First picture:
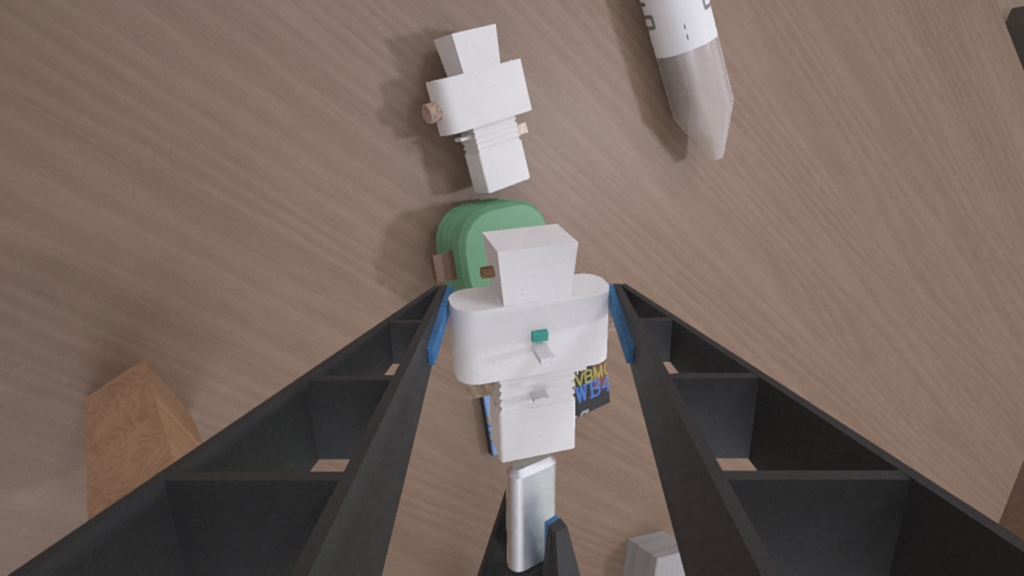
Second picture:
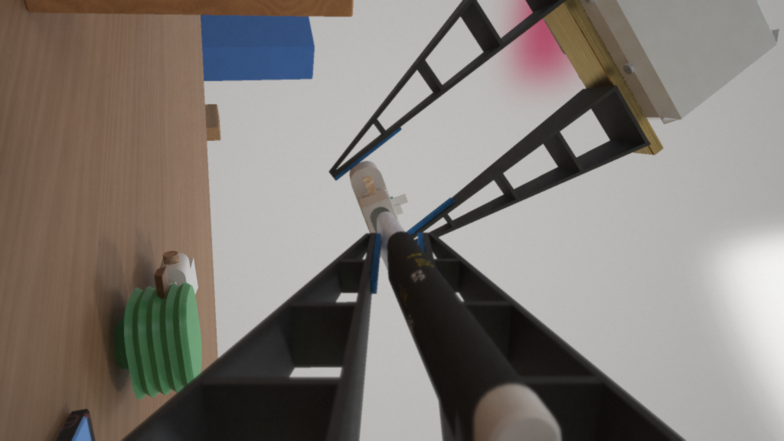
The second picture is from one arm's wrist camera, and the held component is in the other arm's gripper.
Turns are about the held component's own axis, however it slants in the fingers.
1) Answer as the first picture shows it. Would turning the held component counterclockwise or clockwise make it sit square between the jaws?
Clockwise
